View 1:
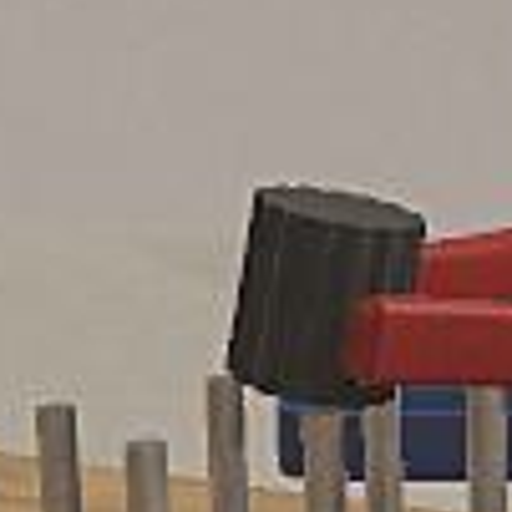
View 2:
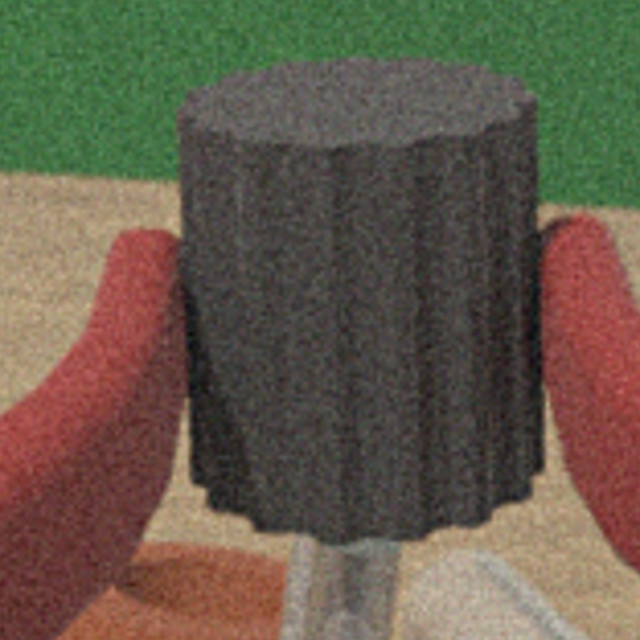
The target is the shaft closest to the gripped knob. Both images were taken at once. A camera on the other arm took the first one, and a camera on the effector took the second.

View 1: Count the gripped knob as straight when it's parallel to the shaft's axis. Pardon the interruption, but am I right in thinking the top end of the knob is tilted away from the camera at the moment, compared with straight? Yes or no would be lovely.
No
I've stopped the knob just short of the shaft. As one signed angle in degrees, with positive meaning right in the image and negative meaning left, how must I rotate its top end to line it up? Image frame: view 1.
-12°
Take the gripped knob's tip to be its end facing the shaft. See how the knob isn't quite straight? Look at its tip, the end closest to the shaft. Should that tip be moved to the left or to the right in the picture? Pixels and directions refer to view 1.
Right
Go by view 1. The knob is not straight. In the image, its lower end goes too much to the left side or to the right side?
left
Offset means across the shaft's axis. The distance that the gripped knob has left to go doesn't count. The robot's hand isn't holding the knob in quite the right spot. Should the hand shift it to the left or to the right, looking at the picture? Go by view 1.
It should shift it to the right.
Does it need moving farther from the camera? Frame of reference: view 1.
Yes.
